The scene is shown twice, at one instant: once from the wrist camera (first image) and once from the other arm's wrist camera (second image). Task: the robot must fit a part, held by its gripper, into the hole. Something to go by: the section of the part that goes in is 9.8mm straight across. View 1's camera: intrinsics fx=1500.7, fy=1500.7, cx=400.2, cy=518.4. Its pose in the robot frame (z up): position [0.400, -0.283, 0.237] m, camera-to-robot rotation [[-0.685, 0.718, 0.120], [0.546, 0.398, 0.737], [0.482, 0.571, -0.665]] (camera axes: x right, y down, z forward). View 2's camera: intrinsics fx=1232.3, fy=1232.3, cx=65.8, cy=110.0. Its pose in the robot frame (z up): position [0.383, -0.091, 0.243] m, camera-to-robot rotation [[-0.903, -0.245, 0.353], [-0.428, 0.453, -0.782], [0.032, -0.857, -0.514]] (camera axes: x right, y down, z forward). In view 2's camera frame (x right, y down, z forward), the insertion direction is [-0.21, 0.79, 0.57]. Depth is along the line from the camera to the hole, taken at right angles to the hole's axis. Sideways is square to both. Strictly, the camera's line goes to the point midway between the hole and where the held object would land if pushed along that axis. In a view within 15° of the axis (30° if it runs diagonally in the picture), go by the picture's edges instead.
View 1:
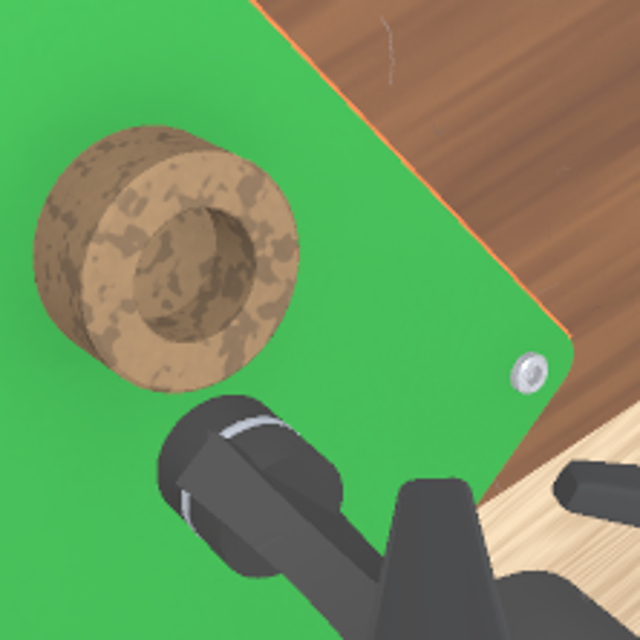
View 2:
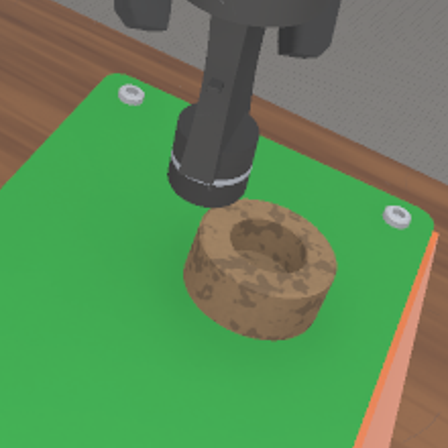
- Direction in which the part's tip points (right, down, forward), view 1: [-0.60, -0.52, 0.61]
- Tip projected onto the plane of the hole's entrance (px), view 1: (159, 412)
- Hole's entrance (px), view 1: (198, 277)
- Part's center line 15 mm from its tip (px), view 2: (227, 85)
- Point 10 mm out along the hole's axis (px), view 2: (293, 185)
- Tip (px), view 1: (214, 452)
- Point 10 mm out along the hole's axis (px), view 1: (274, 322)
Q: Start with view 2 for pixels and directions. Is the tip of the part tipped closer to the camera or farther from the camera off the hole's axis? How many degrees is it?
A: 4 degrees farther
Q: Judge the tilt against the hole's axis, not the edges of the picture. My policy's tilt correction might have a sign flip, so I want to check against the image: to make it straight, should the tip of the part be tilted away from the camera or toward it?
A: The tip should be tilted toward the camera.
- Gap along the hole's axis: 7.8 mm
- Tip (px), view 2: (206, 182)
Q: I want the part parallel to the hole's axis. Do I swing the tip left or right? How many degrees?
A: 6 degrees left
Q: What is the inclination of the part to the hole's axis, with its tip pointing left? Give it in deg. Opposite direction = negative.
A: -6
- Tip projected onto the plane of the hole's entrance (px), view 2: (189, 228)
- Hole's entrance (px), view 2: (268, 244)
